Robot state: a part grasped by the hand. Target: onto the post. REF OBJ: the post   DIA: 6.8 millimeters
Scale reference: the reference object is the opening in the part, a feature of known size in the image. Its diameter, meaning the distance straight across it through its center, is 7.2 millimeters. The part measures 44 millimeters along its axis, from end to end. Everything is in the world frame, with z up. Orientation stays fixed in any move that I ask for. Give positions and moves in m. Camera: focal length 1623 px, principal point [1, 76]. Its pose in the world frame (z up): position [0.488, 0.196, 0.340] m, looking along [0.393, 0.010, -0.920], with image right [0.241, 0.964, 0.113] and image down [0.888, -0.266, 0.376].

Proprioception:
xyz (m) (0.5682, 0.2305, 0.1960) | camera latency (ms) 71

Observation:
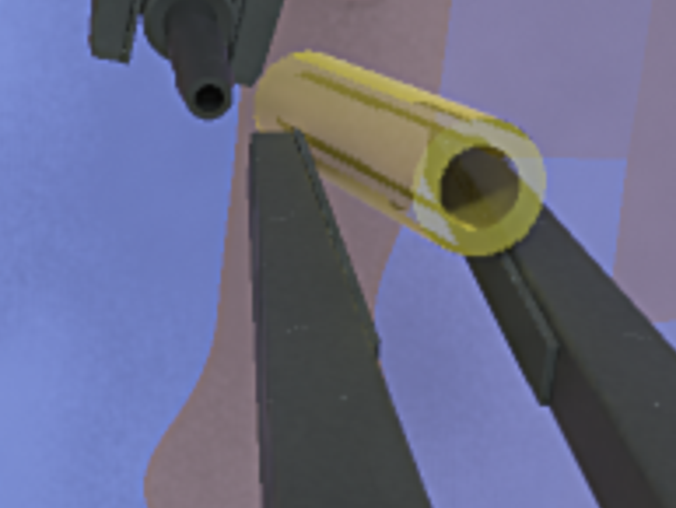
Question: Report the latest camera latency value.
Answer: 71 ms
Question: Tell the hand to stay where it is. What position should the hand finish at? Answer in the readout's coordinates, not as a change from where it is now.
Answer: (0.5682, 0.2305, 0.1960)
